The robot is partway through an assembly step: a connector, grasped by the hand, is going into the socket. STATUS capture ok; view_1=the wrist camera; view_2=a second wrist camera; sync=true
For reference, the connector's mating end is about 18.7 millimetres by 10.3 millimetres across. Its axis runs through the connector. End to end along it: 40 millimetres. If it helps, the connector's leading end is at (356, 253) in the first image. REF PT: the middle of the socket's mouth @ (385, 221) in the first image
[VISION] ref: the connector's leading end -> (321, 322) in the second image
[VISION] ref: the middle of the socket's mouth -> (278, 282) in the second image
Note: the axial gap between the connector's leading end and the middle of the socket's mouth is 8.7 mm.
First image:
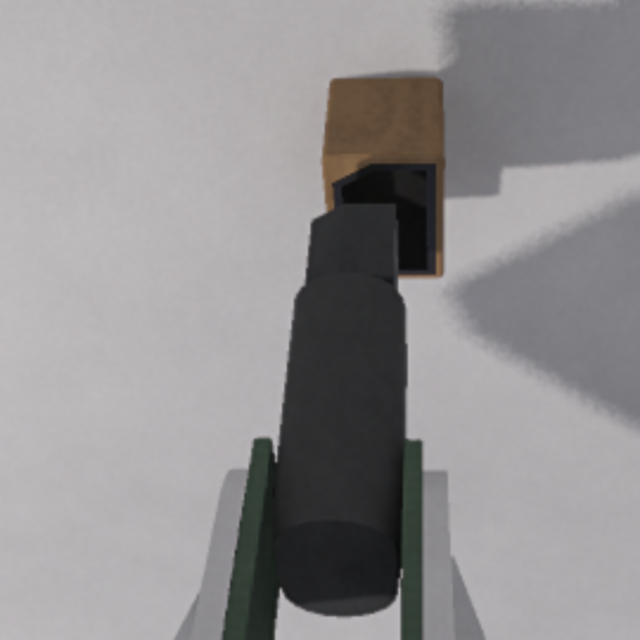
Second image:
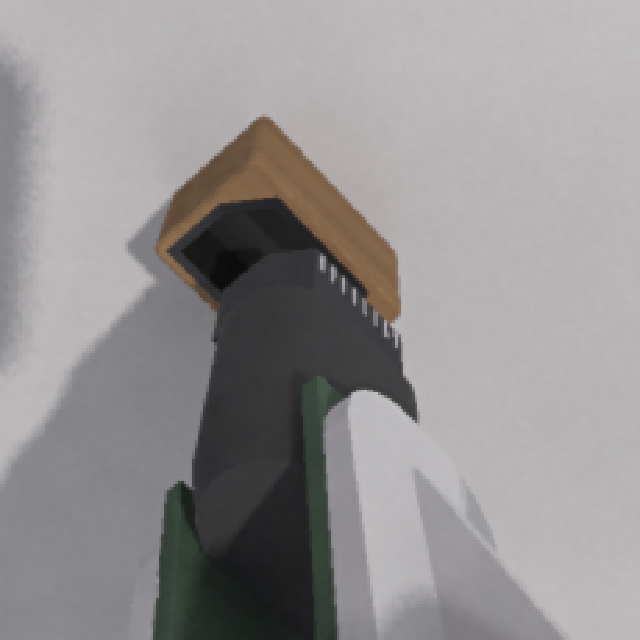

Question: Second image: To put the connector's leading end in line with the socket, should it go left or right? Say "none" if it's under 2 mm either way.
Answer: Left
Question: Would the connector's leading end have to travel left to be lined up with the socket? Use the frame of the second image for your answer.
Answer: Yes
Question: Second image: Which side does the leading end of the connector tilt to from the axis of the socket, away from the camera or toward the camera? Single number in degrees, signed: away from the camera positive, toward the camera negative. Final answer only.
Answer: 0.0
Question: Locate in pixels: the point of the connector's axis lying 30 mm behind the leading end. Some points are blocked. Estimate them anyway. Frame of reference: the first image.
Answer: (343, 476)
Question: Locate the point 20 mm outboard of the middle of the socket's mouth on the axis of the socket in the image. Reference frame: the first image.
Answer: (381, 347)
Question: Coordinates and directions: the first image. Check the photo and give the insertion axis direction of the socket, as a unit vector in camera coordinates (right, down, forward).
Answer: [0.03, -0.63, 0.77]
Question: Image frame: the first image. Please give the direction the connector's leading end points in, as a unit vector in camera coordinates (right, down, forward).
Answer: [0.03, -0.63, 0.77]
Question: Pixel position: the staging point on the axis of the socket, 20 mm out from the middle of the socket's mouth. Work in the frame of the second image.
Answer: (267, 370)
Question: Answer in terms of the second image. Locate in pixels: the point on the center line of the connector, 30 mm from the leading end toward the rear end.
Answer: (312, 485)
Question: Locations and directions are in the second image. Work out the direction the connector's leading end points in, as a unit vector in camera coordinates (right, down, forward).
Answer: [0.07, -0.49, 0.87]
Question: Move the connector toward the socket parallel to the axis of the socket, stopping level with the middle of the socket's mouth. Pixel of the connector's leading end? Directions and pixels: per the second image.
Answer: (323, 286)
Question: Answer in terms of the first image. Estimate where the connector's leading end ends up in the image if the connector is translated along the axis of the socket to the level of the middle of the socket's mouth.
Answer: (359, 203)
